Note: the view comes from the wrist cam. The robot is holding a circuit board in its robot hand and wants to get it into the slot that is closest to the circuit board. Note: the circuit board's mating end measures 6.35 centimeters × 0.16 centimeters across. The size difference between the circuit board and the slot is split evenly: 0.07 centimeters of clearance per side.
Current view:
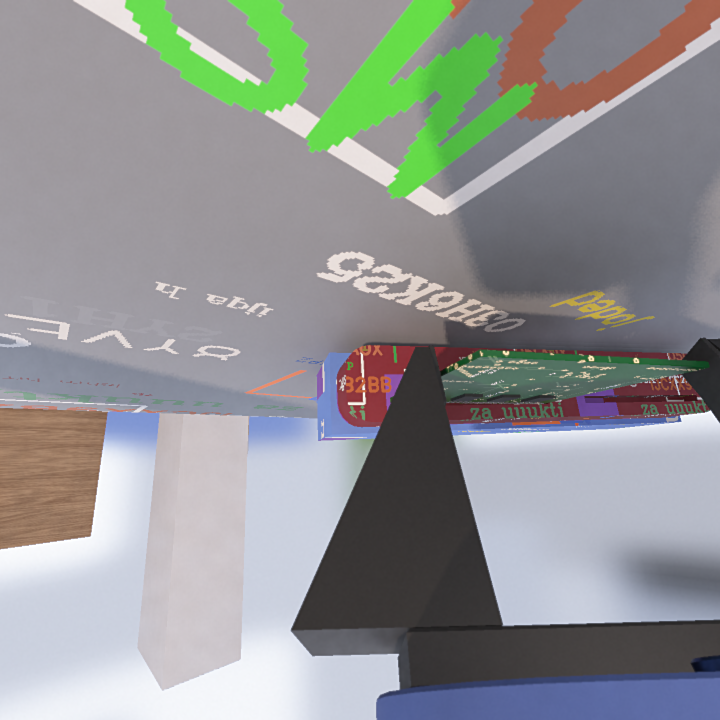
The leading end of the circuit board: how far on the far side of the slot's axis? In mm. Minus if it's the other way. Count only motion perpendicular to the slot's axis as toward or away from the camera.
-6.7
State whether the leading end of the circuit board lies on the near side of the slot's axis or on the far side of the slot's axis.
Near side
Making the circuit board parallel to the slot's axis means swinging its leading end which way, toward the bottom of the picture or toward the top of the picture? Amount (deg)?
0°
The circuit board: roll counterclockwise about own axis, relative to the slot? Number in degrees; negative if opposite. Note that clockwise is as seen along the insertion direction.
-1
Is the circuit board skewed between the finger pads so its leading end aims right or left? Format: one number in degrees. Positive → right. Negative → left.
-15
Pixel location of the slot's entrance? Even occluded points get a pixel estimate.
[479, 401]
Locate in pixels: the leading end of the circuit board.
[469, 401]
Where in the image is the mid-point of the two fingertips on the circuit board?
[559, 356]
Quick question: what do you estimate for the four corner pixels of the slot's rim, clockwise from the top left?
[401, 398], [548, 396], [549, 403], [402, 406]
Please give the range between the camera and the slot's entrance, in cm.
15.2 cm
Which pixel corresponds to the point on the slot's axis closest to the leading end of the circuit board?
[484, 399]
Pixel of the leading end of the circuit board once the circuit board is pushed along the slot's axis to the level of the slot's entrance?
[464, 402]
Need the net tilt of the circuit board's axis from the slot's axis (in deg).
0
